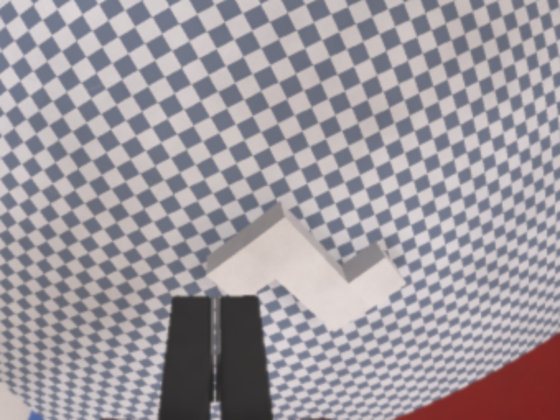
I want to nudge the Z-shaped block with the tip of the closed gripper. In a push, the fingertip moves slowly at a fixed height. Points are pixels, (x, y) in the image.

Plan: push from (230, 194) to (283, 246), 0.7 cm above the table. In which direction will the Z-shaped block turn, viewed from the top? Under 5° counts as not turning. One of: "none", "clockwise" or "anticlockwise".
none
